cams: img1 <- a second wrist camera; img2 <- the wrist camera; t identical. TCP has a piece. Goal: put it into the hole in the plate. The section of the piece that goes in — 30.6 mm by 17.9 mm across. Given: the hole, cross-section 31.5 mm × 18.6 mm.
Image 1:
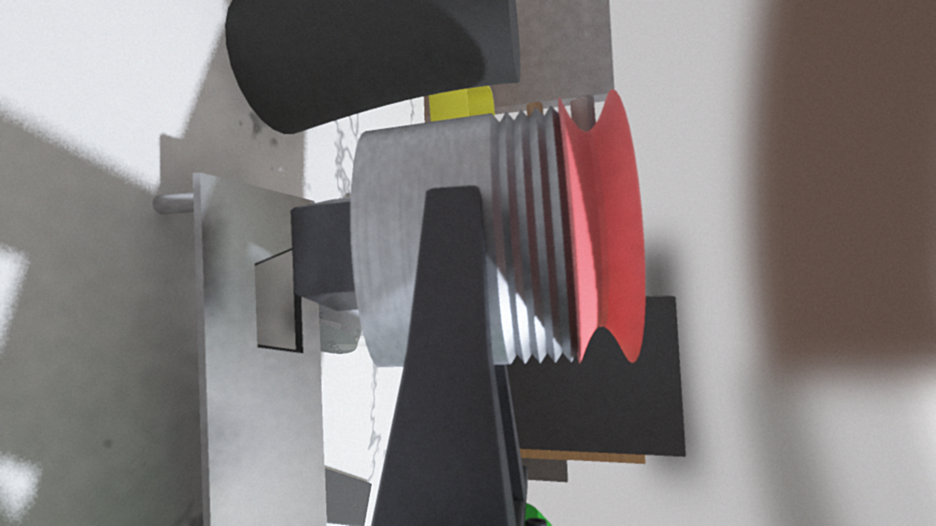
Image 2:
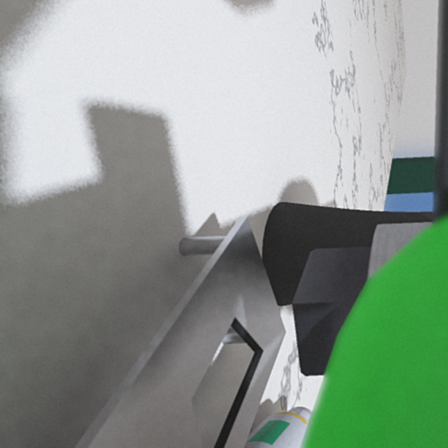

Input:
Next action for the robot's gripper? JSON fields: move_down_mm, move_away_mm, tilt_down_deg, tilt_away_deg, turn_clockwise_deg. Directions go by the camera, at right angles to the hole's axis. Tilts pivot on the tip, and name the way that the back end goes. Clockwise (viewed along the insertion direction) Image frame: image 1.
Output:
{"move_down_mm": 12.7, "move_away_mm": 13.2, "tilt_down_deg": 2, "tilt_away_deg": -1, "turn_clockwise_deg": -2}
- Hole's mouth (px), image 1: [280, 301]
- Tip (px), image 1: [312, 253]
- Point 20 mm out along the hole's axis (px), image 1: [343, 300]
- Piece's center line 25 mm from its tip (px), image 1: [406, 245]
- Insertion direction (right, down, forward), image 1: [-0.97, 0.05, 0.22]
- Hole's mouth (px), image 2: [229, 381]
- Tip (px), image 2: [307, 301]
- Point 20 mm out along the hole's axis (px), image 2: [309, 378]
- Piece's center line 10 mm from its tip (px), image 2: [347, 299]
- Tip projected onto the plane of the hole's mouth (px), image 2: [234, 304]
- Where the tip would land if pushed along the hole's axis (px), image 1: [247, 257]
